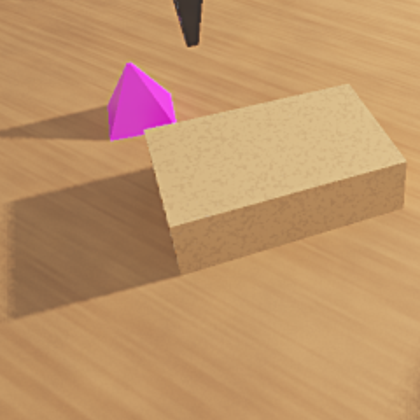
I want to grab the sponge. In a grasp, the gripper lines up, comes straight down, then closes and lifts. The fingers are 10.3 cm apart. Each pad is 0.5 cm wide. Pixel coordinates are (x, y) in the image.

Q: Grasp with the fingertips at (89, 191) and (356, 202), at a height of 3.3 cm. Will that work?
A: No.
